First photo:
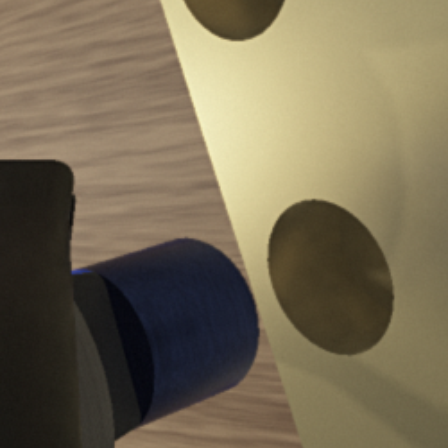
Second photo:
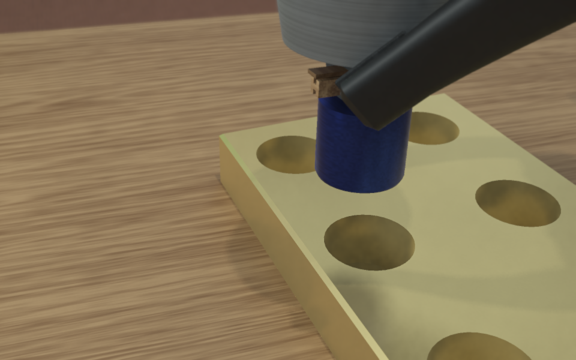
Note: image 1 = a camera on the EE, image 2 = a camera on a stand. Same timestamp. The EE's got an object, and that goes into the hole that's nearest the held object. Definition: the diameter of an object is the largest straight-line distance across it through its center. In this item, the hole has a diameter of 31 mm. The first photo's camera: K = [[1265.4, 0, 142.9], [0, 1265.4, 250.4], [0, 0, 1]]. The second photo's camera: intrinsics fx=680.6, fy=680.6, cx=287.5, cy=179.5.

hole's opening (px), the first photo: [327, 278]
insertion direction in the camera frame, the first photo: [0.74, -0.29, 0.61]
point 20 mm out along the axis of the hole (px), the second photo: [374, 192]
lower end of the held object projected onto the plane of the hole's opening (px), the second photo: [352, 240]
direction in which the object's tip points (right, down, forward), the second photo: [-0.03, 0.88, 0.48]
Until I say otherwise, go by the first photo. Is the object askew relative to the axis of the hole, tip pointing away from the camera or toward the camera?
away
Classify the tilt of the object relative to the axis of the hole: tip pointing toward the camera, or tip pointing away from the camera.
away
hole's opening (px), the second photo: [369, 241]
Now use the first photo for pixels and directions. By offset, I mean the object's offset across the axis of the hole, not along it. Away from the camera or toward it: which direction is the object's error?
Away from the camera.
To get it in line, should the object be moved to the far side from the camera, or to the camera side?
To the camera side, 4.5 mm.
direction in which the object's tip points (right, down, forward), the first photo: [0.74, -0.23, 0.63]
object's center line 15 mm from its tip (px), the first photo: [142, 335]
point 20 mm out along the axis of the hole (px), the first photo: [255, 311]
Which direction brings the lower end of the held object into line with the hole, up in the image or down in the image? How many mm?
down, 3.5 mm
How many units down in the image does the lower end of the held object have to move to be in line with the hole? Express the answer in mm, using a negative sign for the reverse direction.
3.5
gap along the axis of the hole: 27.2 mm
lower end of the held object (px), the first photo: [204, 313]
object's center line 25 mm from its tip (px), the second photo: [365, 99]
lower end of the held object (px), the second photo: [359, 172]
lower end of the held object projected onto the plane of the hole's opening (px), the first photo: [304, 268]
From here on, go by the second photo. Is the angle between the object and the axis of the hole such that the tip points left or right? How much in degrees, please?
right, 1°
